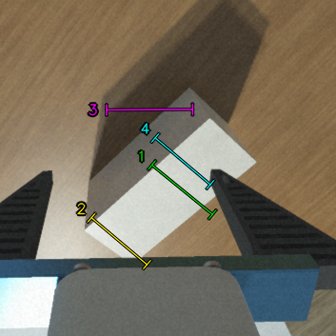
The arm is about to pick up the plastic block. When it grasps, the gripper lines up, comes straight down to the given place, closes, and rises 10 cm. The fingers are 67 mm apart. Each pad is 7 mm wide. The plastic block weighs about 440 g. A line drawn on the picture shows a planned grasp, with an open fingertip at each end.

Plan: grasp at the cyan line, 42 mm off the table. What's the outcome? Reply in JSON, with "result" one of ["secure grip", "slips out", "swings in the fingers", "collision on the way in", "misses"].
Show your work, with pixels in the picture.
Open fingertips: (155, 137) and (210, 184)
Way in: clear.
The fingers overlap it by 24 mm from their tips.
Width at the pads: 53 mm
Once gripped, the pads press on it head-on.
Weight: about 440 g
Center of mass: (161, 173), 23 mm horizontally from the middle of where it's gripped
The pads can hold that.
Answer: {"result": "secure grip"}
